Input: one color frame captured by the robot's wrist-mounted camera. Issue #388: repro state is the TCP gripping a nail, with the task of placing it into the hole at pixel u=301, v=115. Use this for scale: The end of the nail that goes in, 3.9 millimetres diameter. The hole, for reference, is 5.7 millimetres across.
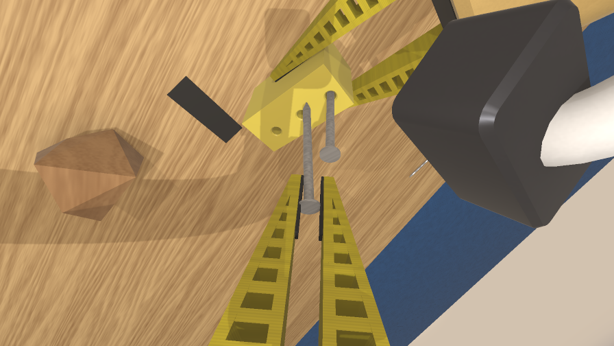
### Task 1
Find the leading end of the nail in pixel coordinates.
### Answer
x=306, y=102
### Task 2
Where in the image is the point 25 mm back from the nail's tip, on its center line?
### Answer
x=307, y=133
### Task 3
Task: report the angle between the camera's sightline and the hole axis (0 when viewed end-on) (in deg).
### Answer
36°
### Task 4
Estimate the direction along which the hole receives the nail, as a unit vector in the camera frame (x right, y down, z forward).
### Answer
[0.07, -0.75, 0.66]
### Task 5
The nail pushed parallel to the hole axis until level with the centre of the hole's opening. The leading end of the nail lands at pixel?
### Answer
x=306, y=101
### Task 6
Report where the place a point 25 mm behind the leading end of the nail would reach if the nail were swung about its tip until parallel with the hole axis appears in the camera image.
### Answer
x=303, y=133
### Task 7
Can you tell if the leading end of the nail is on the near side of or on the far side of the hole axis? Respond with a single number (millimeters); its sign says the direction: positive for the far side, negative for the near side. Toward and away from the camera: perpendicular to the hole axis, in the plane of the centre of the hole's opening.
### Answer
-9.1
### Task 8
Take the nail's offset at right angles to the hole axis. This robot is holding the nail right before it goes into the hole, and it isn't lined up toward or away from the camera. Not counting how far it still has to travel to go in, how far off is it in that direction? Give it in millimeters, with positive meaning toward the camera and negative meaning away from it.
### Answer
+9.1 mm
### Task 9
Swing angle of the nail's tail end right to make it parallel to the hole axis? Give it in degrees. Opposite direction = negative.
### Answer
-5
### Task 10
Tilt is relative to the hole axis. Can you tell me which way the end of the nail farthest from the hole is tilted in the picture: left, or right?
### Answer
Right
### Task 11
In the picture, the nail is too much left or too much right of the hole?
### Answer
Too much right
